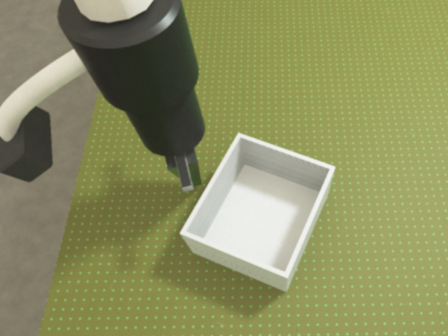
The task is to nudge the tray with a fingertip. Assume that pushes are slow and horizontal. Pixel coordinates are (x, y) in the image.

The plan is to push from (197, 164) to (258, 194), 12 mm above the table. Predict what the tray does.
It slides, and turns clockwise by about 15° (seen from above).
